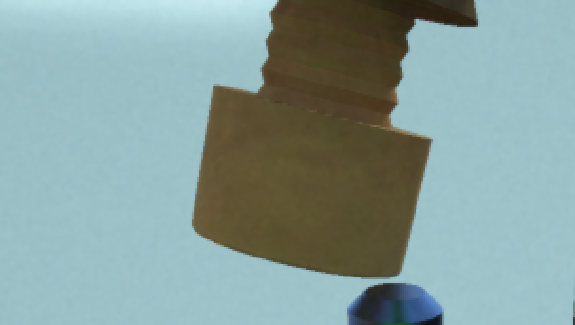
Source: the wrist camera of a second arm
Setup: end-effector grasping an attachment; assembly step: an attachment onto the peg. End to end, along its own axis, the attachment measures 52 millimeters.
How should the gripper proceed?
Tilt the attachment's back end 13.0° left and 5.8° to the near side, pivoting on its leading end. Shift the attachment 9 mm right and 5 mm to the near side. Then guide it straight on.
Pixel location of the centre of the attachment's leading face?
[298, 249]
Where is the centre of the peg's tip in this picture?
[395, 291]
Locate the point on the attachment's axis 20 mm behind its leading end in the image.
[342, 23]
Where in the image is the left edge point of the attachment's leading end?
[192, 225]
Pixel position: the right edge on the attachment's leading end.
[400, 273]
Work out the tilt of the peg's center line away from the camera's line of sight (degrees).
73.5°
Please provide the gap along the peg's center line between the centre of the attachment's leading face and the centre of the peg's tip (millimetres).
3 mm
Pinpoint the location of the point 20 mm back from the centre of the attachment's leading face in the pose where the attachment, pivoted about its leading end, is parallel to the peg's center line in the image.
[288, 15]
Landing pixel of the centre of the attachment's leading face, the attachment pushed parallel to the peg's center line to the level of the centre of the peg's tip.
[299, 276]
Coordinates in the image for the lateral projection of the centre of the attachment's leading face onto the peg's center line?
[395, 264]
